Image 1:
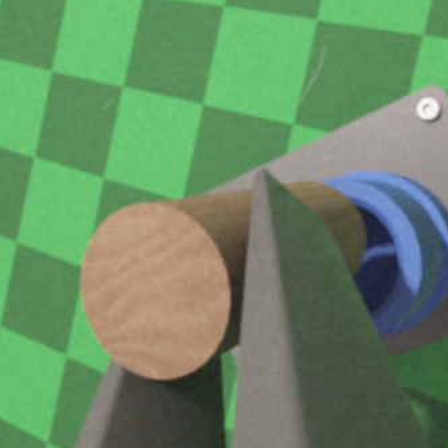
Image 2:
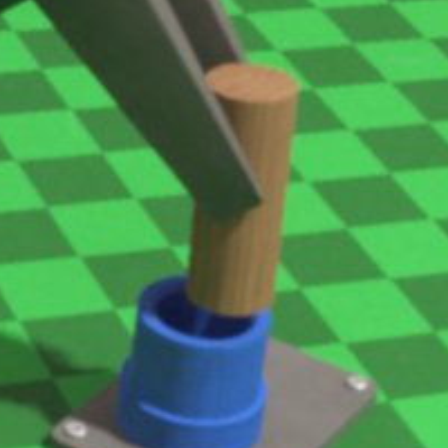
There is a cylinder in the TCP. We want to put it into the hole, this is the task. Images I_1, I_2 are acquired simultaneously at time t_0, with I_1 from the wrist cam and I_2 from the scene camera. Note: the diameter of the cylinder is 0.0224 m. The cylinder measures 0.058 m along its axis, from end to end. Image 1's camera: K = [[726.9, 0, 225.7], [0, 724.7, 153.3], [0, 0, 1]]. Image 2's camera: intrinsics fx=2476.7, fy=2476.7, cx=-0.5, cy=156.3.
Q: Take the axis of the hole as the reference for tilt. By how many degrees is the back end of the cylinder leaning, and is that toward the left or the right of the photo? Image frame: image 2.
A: 2°, toward the left.
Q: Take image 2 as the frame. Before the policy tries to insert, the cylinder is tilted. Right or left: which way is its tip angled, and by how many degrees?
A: Right, 2 degrees
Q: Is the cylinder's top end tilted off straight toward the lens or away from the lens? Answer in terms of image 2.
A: Away from the lens, 3 degrees.
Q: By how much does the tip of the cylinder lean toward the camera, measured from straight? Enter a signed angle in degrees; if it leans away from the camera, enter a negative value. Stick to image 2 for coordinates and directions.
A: 3°
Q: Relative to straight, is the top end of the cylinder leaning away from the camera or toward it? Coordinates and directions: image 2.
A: It leans 3 degrees away from the camera.
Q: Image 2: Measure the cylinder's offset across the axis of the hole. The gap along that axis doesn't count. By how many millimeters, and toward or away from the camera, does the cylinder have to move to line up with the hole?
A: 1.9 mm away from the camera.
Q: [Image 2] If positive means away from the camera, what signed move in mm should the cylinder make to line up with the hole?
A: +1.9 mm
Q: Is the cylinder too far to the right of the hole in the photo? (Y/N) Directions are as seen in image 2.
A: Y
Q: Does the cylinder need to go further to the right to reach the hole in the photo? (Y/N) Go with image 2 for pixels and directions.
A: N
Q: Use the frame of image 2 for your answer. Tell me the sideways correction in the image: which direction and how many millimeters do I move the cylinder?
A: Left, 5.7 mm
